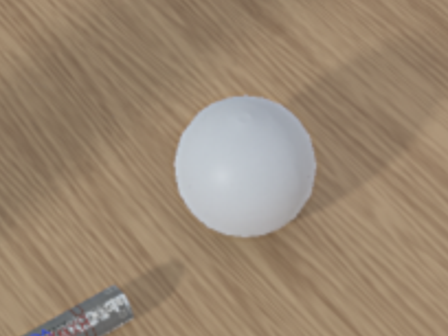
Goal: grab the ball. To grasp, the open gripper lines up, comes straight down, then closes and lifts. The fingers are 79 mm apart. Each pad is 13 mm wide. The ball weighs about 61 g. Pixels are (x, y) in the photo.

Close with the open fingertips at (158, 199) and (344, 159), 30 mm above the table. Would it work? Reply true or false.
true
